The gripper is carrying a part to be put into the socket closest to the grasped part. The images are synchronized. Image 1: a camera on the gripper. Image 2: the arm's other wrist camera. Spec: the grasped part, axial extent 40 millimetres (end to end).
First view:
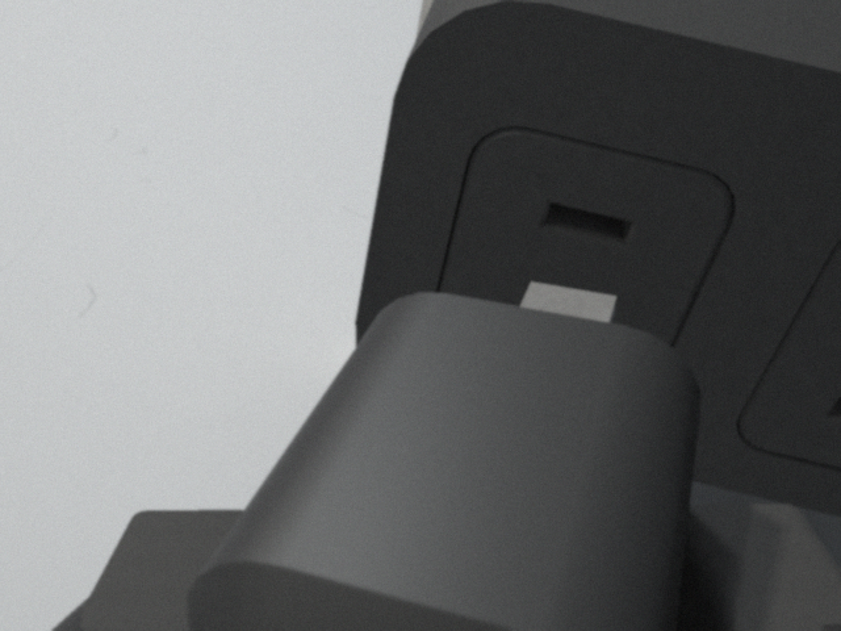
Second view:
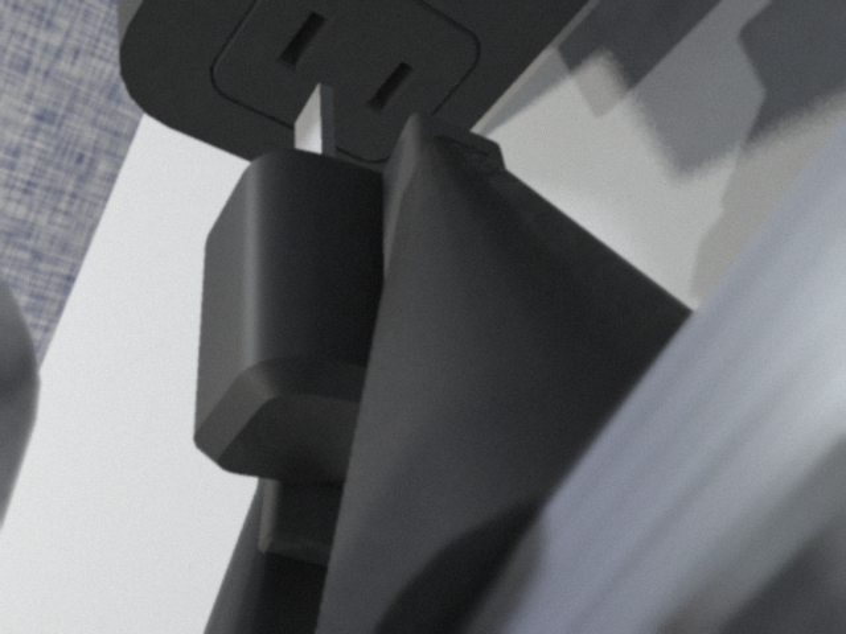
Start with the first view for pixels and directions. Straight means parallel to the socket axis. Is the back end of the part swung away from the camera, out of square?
No
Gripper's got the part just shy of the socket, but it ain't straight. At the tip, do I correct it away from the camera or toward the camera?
Toward
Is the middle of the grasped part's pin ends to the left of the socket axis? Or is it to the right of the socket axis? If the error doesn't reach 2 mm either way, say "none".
none
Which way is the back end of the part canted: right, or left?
It's canted left.
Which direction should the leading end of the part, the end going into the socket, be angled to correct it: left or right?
left
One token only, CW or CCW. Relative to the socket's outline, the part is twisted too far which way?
CCW
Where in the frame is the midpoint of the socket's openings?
[566, 285]
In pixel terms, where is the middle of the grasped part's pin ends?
[565, 364]
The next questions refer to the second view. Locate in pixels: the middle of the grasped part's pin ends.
[367, 121]
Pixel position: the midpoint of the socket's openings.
[349, 65]
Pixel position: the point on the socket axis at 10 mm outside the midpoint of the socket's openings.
[365, 119]
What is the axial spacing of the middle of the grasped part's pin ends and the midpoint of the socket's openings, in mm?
11
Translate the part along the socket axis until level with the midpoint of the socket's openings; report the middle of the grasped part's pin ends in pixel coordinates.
[349, 63]
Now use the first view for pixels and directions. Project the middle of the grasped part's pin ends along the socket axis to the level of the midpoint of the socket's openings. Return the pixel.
[569, 285]
